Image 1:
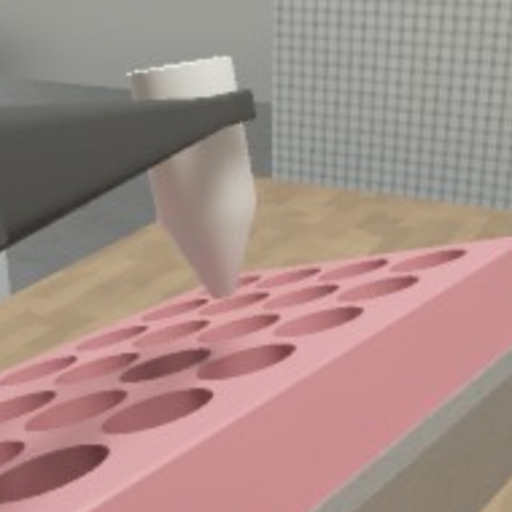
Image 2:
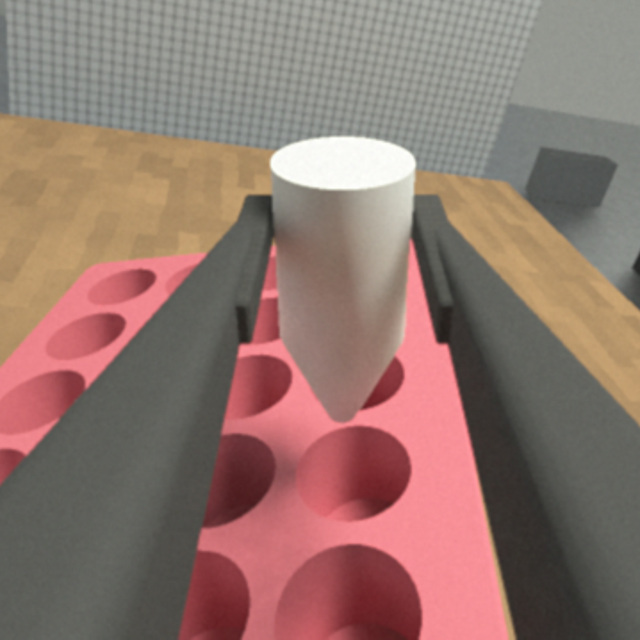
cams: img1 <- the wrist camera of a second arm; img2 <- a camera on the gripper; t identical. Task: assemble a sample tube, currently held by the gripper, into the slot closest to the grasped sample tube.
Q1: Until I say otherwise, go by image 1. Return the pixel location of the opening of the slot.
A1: (246, 361)
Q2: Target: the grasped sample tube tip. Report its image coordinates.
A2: (223, 294)
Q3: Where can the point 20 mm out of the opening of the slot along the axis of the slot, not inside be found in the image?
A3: (227, 295)
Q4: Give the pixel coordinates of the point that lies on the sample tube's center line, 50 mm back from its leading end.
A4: (190, 121)
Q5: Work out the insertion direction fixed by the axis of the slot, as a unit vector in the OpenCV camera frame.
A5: [0.26, 0.95, 0.15]
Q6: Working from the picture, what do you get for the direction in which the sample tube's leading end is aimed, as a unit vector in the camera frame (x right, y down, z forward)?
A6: [0.16, 0.95, 0.26]
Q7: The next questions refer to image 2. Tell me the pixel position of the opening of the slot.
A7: (353, 469)
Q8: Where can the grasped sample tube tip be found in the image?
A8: (341, 412)
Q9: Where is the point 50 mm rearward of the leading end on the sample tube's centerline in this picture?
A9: (342, 229)
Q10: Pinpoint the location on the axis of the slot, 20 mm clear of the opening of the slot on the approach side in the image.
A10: (342, 410)
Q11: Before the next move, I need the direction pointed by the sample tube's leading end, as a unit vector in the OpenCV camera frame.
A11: [0.00, 0.90, 0.44]
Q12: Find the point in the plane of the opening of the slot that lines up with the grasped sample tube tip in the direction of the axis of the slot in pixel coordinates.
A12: (352, 474)
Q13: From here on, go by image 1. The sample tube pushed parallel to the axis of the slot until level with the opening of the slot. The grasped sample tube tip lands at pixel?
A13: (242, 362)
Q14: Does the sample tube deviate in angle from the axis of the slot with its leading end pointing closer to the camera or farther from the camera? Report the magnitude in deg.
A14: Farther, 7°
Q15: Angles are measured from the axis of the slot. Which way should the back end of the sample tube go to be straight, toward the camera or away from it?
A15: Away from the camera, by 7°.
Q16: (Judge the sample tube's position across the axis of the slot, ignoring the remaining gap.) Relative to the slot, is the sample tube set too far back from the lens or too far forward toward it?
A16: Too far forward toward the lens, 1.0 mm.
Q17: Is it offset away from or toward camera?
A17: Toward
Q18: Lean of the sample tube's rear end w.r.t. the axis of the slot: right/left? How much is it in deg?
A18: Right, 5°
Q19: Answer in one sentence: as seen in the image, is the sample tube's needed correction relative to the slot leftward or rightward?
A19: Its needed correction is rightward.
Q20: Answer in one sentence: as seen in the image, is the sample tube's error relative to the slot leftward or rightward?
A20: Its error is leftward.
